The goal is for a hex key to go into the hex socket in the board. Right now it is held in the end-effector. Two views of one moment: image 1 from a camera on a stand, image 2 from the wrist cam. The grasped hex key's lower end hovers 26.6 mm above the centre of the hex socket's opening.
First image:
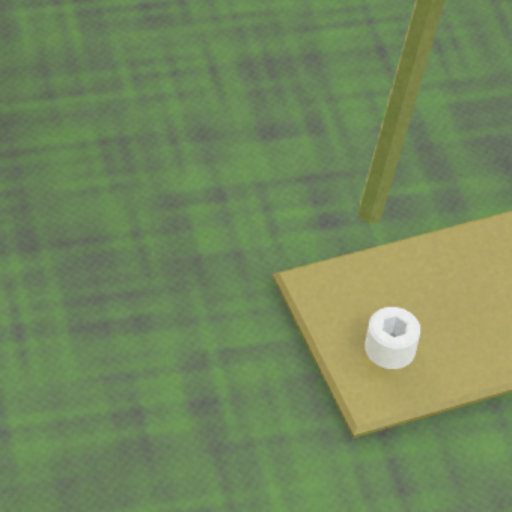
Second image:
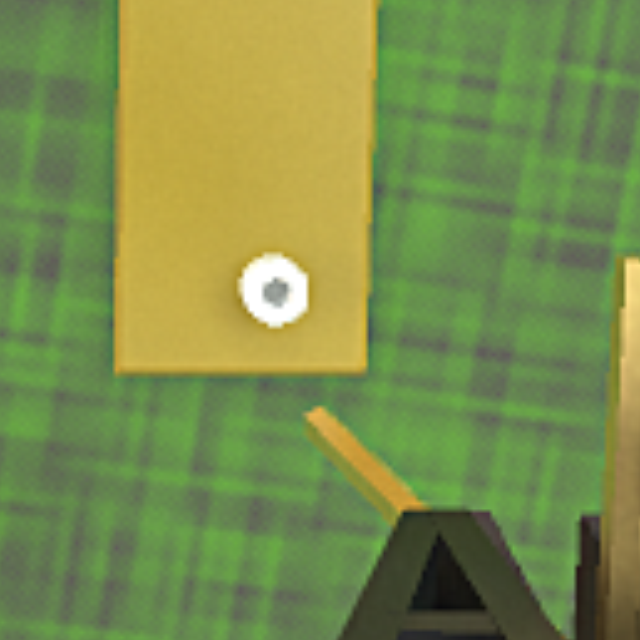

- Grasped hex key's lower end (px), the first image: (369, 214)
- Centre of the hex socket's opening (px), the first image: (395, 326)
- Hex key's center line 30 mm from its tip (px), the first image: (414, 56)
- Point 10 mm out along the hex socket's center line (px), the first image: (405, 278)
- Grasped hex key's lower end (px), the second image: (318, 423)
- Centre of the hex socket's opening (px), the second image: (277, 293)
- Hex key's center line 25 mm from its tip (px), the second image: (388, 494)
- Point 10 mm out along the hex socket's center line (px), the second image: (289, 310)
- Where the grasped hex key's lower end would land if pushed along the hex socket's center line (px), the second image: (283, 365)
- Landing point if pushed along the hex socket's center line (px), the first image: (344, 345)
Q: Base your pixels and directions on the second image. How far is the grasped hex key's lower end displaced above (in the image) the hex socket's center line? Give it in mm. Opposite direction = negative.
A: -7.6
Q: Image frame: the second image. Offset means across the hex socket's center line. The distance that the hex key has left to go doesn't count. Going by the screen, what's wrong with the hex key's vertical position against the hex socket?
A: It's low
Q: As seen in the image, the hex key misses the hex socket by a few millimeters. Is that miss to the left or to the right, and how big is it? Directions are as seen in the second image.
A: To the right, 0.6 mm
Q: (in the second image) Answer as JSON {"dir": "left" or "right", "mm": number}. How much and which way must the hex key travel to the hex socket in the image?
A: {"dir": "left", "mm": 0.6}
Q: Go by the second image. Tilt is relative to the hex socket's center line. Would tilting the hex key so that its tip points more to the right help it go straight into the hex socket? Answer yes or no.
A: yes
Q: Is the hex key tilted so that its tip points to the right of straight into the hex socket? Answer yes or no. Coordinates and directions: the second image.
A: no
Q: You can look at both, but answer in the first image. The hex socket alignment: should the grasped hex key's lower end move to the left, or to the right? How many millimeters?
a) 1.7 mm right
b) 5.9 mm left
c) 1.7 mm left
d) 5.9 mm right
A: d
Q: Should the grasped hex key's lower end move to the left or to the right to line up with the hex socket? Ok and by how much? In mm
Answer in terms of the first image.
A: Right, 5.9 mm
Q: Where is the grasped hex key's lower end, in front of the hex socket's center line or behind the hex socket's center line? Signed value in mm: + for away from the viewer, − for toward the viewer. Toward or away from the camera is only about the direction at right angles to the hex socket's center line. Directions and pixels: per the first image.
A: -4.9
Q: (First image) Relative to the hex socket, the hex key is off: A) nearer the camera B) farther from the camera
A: A
